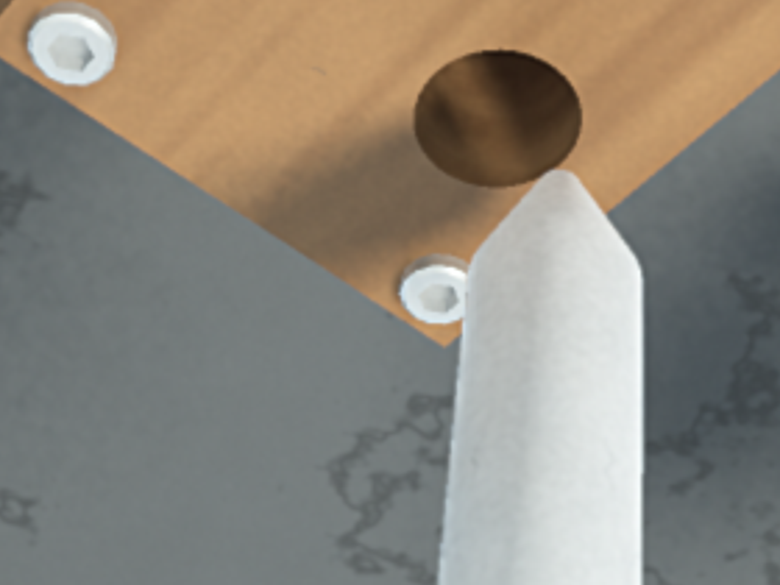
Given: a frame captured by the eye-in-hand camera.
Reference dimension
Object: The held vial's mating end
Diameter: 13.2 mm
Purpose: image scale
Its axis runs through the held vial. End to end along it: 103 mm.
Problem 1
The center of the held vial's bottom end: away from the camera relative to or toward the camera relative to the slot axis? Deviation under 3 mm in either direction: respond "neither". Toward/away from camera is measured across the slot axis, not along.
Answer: neither
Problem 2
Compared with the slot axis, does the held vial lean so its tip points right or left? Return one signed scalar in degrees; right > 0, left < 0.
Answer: +3.5
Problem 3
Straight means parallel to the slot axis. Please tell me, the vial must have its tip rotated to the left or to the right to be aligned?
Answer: To the left.
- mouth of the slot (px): [497, 120]
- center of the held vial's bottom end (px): [559, 186]
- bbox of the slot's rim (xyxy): [413, 49, 581, 187]
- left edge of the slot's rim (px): [413, 124]
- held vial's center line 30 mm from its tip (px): [546, 456]
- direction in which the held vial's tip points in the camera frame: [0.06, -0.73, 0.68]
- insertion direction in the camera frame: [0.00, -0.73, 0.68]
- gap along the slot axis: 8.5 mm
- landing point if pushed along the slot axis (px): [556, 121]
